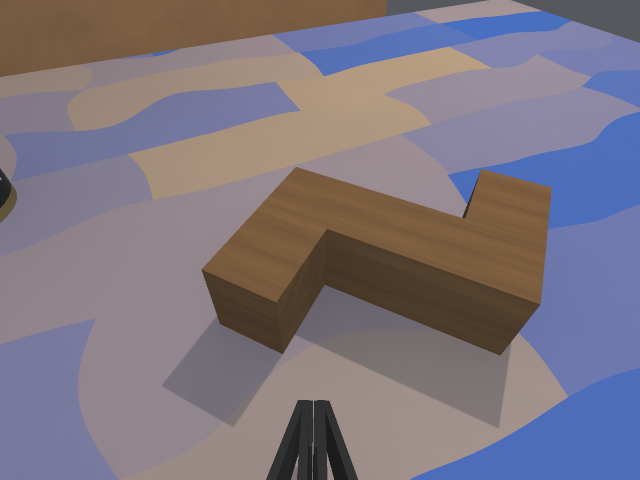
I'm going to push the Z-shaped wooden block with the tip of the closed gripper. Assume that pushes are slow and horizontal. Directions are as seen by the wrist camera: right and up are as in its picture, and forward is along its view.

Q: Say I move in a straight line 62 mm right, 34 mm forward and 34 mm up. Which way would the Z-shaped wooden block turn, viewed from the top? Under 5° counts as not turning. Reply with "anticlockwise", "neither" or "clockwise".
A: anticlockwise

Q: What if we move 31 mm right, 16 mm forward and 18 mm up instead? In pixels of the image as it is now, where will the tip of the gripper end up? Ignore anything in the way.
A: [414, 333]

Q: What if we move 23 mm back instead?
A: [311, 469]

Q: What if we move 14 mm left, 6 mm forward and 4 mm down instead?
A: [262, 420]

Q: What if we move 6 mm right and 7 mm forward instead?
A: [335, 404]

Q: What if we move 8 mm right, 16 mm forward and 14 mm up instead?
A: [340, 346]
